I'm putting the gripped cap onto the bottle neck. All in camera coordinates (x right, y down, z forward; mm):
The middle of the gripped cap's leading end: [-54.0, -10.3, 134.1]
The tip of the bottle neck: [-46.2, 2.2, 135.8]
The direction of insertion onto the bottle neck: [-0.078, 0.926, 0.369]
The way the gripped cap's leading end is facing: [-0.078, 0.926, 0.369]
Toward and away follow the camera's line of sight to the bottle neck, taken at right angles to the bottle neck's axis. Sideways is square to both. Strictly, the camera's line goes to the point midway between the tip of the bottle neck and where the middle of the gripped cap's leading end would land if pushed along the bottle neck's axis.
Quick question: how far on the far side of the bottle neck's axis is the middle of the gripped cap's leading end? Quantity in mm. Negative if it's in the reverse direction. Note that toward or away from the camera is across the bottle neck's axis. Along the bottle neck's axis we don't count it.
+5.9
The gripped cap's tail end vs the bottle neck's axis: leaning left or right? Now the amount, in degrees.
0.0 deg
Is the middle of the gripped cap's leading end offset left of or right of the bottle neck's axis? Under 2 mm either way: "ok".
Left
